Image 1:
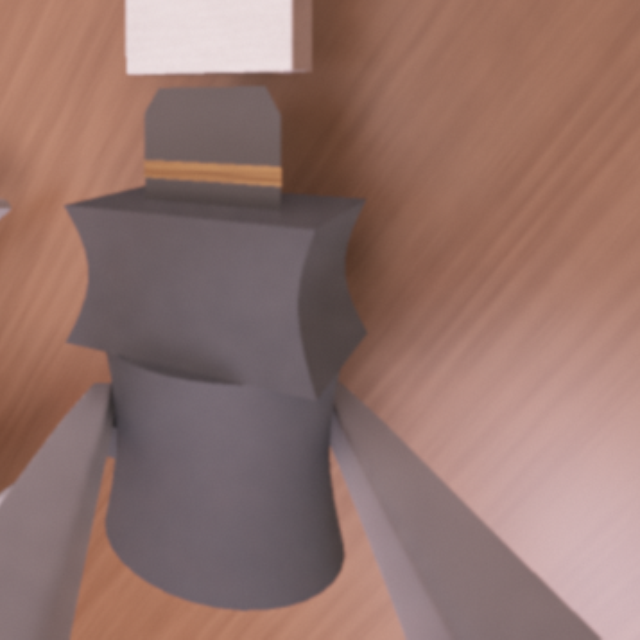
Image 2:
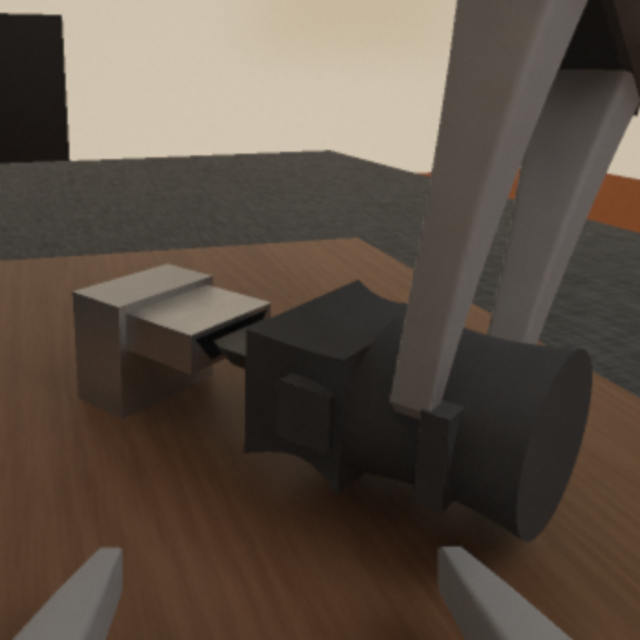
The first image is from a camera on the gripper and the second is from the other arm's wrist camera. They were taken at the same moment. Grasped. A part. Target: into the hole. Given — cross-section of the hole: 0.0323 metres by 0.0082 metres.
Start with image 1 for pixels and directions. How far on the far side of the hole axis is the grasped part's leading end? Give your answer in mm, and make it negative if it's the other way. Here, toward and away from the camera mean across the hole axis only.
-0.2
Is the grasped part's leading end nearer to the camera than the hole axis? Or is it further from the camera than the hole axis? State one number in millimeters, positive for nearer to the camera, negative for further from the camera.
0.2
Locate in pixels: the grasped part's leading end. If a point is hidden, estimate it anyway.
(216, 87)
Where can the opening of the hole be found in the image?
(216, 73)
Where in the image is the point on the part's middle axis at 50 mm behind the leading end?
(218, 336)
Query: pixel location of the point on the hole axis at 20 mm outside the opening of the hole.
(217, 173)
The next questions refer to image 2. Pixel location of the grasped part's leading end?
(240, 338)
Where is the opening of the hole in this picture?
(233, 336)
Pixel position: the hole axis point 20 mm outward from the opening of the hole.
(288, 354)
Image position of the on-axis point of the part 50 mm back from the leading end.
(395, 389)
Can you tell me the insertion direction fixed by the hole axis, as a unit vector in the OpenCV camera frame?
[-0.77, -0.16, 0.62]
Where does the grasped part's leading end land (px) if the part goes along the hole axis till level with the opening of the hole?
(233, 335)
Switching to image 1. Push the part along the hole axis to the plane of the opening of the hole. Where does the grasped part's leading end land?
(215, 73)
